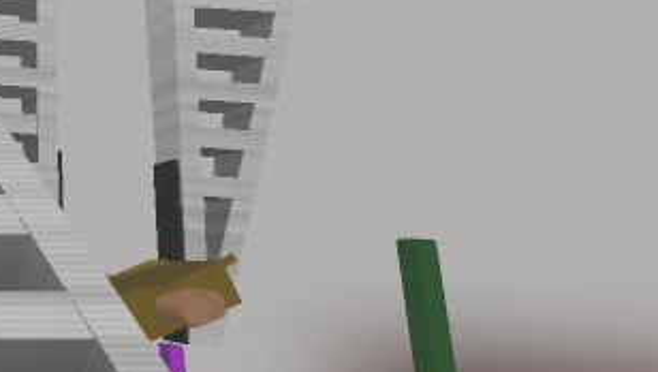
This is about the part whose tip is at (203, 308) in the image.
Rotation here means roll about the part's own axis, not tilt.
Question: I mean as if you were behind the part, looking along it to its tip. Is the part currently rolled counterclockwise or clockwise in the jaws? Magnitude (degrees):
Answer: Clockwise, 25.1 degrees
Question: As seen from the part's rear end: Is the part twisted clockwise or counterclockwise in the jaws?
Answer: Clockwise
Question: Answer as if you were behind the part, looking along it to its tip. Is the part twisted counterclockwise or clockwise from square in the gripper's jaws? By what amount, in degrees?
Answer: Clockwise, 25.1 degrees
